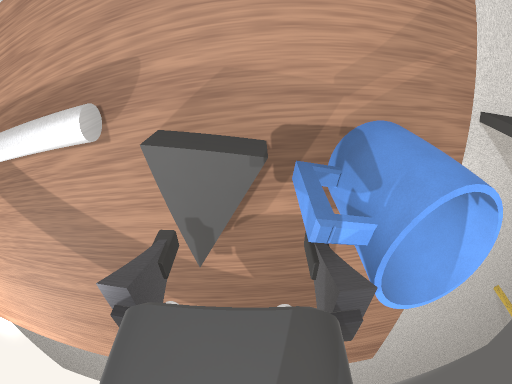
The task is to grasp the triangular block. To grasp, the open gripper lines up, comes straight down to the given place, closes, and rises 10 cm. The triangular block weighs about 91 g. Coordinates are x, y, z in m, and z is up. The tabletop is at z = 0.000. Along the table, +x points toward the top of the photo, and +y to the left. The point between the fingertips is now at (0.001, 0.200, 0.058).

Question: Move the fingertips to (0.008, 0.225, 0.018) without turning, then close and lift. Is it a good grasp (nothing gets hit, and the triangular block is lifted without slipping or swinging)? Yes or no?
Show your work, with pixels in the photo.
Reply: Open fingertips: (157, 189) and (256, 188)
Their height above the table: 0.018 m
Way in: clear.
The fingers overlap it by 0.013 m from their tips.
Width at the pads: 0.052 m
Once gripped, the pads press on it about 20° from head-on.
Weight: about 91 g
Center of mass: (204, 185), 0.002 m horizontally from the middle of where it's gripped
The pads can hold that.
Answer: Yes

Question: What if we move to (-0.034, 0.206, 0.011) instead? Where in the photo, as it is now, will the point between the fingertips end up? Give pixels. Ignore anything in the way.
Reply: (236, 234)

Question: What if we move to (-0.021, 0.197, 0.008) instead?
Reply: (249, 217)

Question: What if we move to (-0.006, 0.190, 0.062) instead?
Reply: (259, 253)

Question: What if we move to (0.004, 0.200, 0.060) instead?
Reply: (239, 237)

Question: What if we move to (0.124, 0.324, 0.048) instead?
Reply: (19, 34)

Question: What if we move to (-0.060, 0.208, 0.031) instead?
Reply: (234, 276)

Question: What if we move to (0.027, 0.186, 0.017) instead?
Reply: (265, 159)

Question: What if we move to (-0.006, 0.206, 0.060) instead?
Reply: (229, 251)
